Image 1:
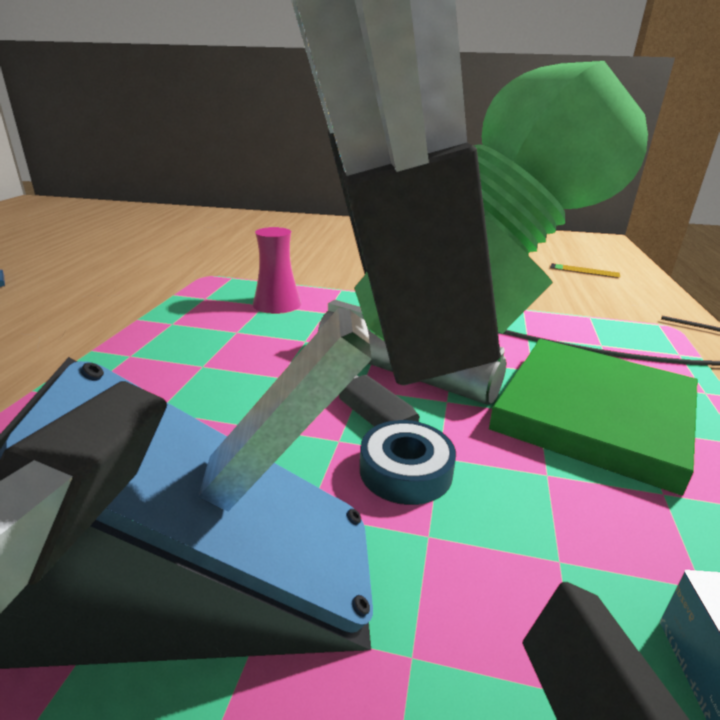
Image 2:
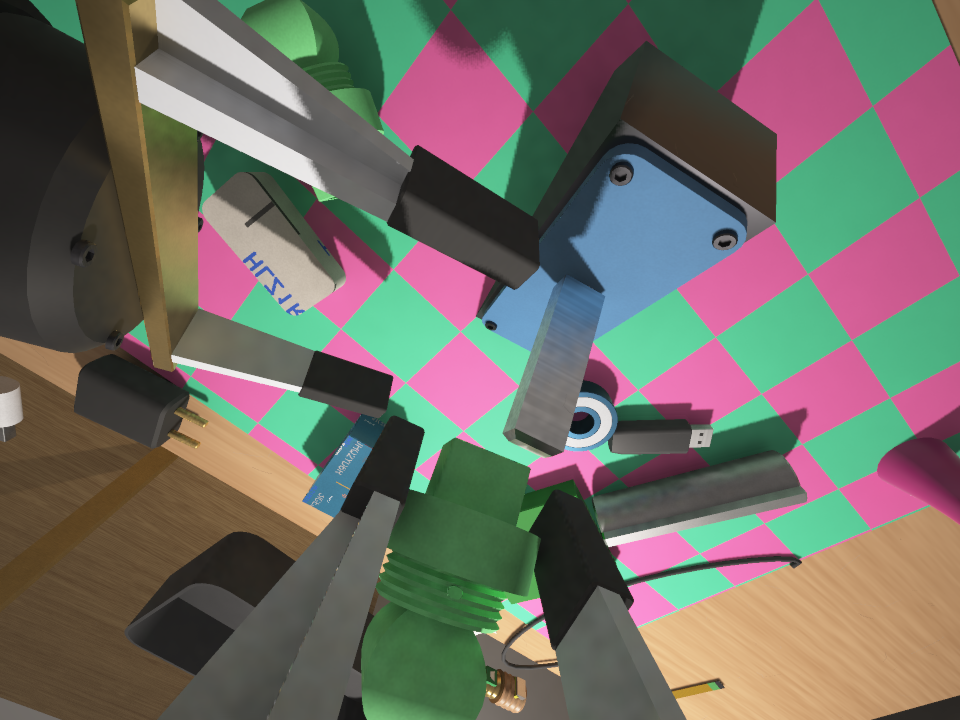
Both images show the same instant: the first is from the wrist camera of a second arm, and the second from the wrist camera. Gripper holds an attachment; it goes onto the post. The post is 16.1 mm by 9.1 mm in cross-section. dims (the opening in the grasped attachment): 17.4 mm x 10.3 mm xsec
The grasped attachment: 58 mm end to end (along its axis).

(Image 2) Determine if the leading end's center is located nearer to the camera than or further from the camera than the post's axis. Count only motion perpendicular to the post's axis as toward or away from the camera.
nearer

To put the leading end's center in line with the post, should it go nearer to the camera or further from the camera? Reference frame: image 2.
further

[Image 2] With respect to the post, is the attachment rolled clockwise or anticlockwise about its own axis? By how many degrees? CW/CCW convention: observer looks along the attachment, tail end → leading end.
2° anticlockwise

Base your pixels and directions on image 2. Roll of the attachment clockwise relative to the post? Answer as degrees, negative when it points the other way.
-2

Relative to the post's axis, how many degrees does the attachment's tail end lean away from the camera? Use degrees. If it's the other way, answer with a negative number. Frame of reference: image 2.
1

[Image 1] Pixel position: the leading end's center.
[386, 326]

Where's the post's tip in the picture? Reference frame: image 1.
[359, 326]

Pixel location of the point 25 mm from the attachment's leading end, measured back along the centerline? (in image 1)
[469, 233]

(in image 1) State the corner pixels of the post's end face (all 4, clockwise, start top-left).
[350, 309], [365, 321], [369, 344], [352, 331]

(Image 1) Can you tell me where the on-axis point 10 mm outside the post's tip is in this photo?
[387, 295]

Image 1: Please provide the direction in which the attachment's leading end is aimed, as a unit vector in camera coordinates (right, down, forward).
[-0.64, 0.71, 0.29]

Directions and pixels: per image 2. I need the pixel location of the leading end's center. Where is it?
[485, 455]

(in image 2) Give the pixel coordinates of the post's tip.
[530, 448]

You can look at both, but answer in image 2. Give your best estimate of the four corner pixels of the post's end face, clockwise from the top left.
[508, 441], [515, 438], [552, 456], [544, 458]

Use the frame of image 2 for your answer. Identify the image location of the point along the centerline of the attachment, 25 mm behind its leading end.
[454, 552]

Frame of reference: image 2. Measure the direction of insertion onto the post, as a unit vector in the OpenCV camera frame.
[0.35, -0.83, 0.43]

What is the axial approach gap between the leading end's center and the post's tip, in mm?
7

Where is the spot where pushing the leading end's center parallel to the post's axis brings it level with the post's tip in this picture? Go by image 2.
[494, 431]

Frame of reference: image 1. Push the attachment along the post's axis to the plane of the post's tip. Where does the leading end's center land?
[363, 350]

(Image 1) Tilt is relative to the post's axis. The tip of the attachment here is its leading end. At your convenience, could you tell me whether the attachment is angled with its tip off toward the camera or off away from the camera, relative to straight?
Toward
